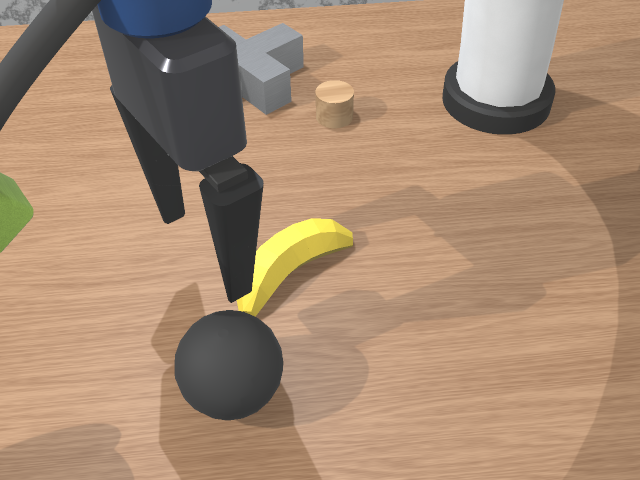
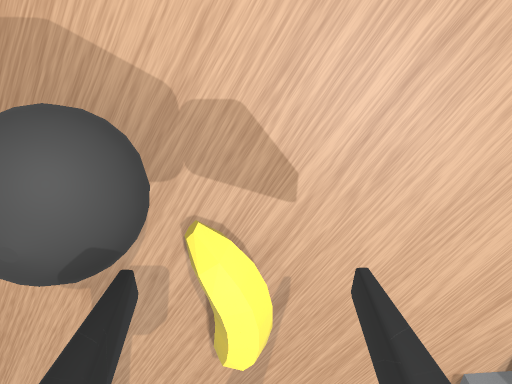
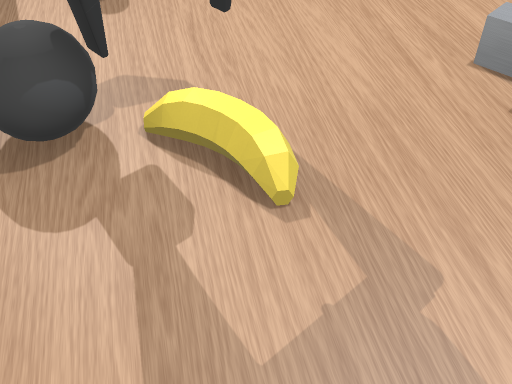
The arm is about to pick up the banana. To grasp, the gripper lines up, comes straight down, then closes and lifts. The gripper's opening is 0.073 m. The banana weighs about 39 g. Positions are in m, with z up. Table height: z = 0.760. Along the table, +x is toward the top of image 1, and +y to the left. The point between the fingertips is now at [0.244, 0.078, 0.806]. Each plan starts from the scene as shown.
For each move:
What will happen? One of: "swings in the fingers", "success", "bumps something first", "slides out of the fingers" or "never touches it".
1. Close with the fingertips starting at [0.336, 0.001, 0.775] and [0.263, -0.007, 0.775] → slides out of the fingers
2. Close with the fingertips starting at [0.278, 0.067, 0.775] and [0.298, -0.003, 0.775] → bumps something first
